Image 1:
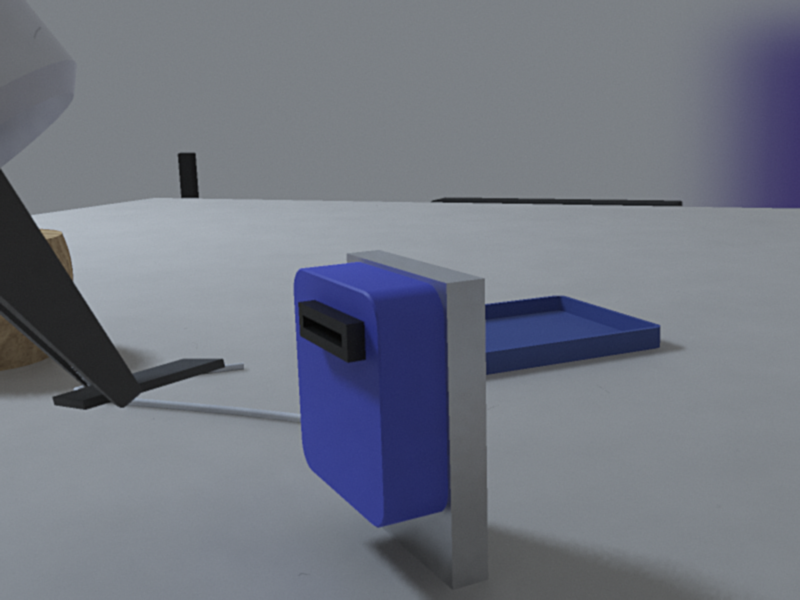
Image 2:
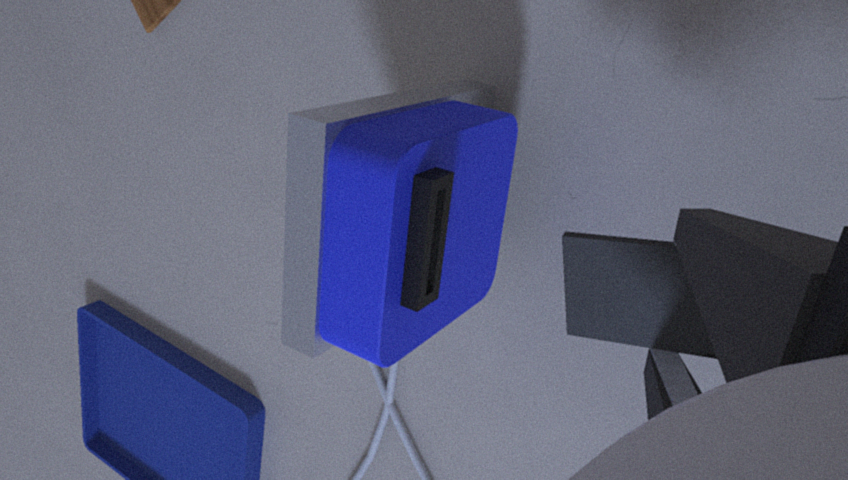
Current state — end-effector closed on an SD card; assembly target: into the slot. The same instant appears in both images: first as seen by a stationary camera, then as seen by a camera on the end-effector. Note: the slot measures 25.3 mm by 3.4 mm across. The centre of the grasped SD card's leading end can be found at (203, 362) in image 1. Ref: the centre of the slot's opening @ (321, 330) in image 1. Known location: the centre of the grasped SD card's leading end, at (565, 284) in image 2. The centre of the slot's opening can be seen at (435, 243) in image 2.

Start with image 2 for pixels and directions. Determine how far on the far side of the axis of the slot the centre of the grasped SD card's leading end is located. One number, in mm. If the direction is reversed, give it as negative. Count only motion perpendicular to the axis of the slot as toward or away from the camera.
+3.9
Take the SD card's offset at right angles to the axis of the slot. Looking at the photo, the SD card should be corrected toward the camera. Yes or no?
Yes
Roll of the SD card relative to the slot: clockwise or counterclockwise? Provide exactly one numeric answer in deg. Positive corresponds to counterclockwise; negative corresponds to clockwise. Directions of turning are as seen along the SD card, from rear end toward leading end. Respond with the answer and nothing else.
+11.3
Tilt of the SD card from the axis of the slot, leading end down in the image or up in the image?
down
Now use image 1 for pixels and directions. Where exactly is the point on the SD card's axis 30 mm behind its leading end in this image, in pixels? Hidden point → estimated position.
(76, 400)
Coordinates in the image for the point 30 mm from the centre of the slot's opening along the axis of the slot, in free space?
(201, 347)
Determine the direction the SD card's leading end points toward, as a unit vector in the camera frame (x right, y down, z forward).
[0.79, -0.23, 0.57]
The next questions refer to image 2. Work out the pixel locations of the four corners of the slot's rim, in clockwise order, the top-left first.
(438, 191), (446, 187), (433, 291), (425, 296)
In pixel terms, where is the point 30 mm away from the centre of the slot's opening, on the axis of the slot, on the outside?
(561, 286)
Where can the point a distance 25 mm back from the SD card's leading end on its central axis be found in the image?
(693, 301)
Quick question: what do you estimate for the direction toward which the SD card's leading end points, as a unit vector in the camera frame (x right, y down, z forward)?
[-0.89, -0.10, 0.45]
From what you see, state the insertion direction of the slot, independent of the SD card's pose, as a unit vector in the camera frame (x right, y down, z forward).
[-0.84, -0.29, 0.46]
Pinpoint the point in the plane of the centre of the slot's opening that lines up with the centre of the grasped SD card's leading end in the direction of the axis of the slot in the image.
(443, 242)
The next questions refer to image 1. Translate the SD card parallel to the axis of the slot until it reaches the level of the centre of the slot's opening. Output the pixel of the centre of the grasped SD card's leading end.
(320, 344)
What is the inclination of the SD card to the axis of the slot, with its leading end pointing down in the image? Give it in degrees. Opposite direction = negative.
-7.6
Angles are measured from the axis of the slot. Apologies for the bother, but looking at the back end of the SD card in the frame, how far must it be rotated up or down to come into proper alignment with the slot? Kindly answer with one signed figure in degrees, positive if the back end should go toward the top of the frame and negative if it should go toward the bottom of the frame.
+7.6°
